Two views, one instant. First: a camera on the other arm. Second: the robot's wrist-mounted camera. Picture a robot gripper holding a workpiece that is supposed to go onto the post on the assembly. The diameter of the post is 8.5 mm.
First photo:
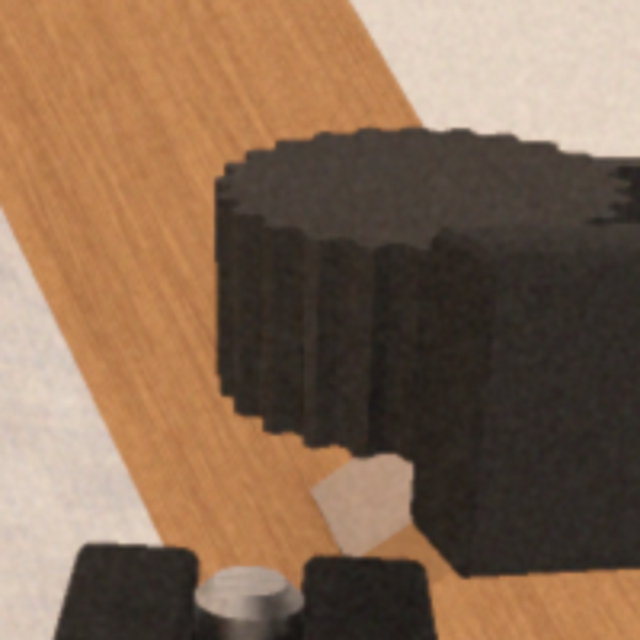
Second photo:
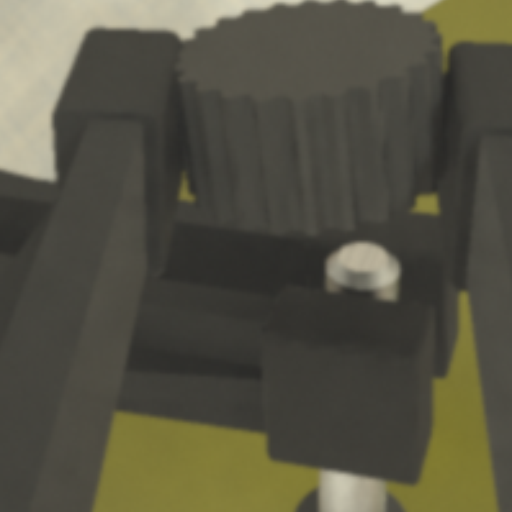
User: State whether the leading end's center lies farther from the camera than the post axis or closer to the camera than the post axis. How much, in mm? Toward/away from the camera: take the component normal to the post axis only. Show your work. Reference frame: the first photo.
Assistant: The first photo: leading end at (409, 376), post at (250, 580)
The second photo: leading end at (317, 169), post at (363, 257)
Let g be the gap along the axis, d the offset away from the first photo's camera, and s the offset to the right in the first photo
s ≈ 10.6 mm
In the first photo it looks 15.0 mm out along the axis: 0.92 g + 0.39 d - 0.02 s = 15.0
In the second photo it looks -5.2 mm across the axis (right is positive): 0.97 d - 0.24 s = -5.2
Solving: g = 17.7 mm, d = -2.7 mm
Answer: 2.7 mm closer

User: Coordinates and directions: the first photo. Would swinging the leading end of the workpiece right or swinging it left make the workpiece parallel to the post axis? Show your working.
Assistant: Leading end at (409, 376)
10 mm back along its center line: (417, 239)
If it were straight, that would be at (423, 235)
The difference has a component of 6.3 px left
At about 14.83 px/mm, that's 6.3 / 14.83 = 0.4 mm
Its tail end leans asin(0.4 / 10) = 2° that way, so its leading end points right
Answer: Left

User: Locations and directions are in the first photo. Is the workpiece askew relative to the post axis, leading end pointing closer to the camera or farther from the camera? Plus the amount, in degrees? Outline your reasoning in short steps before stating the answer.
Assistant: If it were straight, the workpiece would be seen about 74° from end-on
It's seen about 67° from end-on
Its tail end leans 74 - 67 = 7° closer to the camera, so its leading end points farther from the camera
Answer: 7° farther
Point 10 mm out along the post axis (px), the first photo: (257, 457)
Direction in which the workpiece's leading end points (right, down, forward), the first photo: [0.02, 0.86, 0.51]
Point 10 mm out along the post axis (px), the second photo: (366, 184)
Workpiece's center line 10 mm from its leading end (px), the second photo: (308, 81)
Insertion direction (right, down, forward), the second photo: [-0.01, 0.89, 0.45]
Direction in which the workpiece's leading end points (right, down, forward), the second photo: [0.10, 0.92, 0.37]
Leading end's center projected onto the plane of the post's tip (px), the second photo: (313, 305)
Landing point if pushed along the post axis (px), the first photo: (388, 604)

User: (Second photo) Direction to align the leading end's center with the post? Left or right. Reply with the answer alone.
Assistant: Right

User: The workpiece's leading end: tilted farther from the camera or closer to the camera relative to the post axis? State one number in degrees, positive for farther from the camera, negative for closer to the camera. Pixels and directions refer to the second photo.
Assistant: -4

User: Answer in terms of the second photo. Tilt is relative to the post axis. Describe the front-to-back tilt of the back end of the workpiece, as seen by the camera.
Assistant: Leaning away from the camera
